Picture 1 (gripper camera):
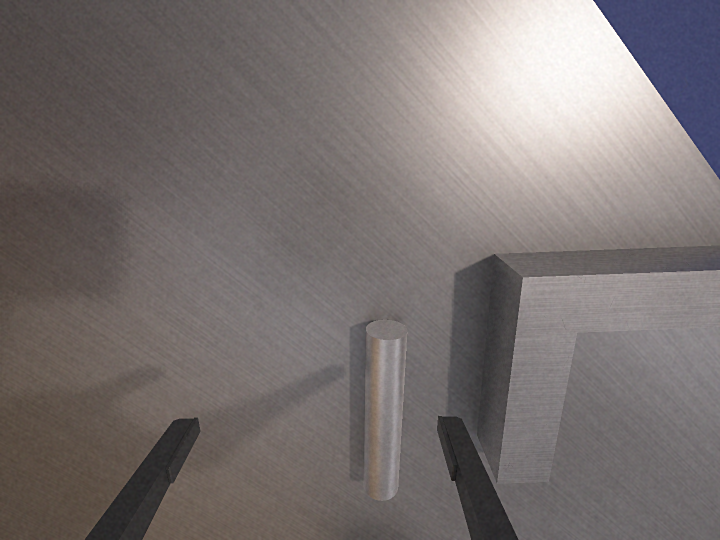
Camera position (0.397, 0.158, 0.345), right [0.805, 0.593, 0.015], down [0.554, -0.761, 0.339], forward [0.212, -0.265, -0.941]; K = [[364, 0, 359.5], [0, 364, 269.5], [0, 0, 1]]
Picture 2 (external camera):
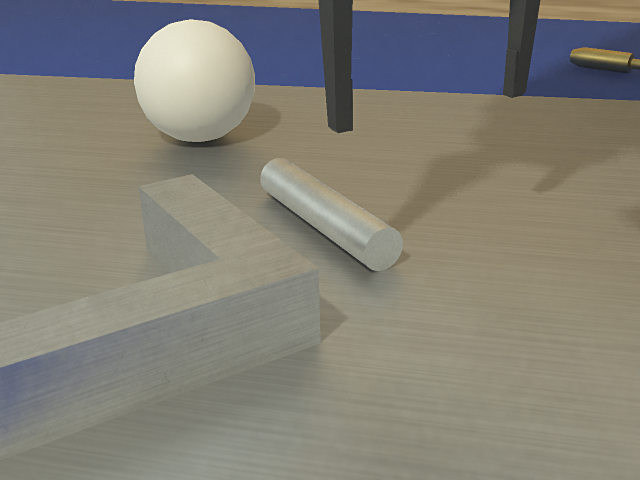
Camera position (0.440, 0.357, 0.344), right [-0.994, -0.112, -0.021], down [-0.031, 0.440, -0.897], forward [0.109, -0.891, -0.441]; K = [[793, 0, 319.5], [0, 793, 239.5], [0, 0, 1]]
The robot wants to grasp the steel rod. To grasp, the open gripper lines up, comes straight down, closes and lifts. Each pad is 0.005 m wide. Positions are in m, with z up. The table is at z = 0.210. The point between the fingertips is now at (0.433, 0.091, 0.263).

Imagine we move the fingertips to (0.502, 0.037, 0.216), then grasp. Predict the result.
The fingers miss it, and close on air.

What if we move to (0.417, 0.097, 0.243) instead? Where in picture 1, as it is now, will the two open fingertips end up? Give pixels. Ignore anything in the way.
(187, 343) and (397, 342)
